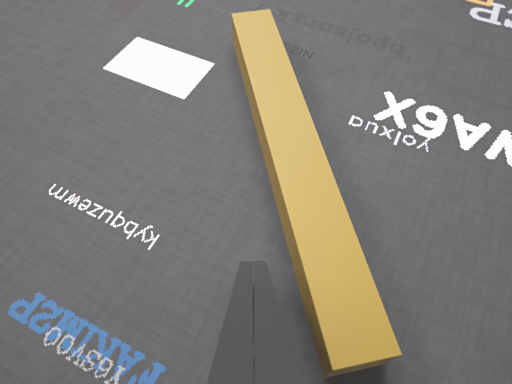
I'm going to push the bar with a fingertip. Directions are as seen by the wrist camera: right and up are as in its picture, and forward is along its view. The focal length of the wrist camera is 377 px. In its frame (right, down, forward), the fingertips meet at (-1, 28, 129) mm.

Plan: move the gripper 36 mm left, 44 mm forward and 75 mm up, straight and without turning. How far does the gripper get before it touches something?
All the way

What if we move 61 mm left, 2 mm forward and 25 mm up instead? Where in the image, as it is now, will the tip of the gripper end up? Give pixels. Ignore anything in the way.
(78, 199)
